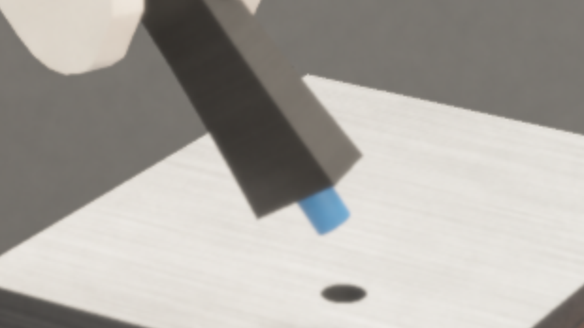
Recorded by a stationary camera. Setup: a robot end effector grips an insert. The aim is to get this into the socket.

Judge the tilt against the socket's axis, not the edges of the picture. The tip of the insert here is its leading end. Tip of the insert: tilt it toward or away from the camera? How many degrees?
Away, 9°
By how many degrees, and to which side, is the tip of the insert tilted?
33° to the right
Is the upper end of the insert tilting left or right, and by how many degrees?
Left, 33 degrees
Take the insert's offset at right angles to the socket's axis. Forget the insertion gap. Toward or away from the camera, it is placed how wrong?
Too far away from the camera
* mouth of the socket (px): (343, 293)
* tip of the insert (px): (335, 224)
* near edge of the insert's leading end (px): (333, 230)
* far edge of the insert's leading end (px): (336, 218)
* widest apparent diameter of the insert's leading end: 40 px
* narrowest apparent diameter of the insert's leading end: 9 px
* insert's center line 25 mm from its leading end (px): (198, 21)
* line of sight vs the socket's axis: 65°
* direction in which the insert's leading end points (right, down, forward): [0.53, 0.81, 0.25]
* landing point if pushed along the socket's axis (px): (334, 289)
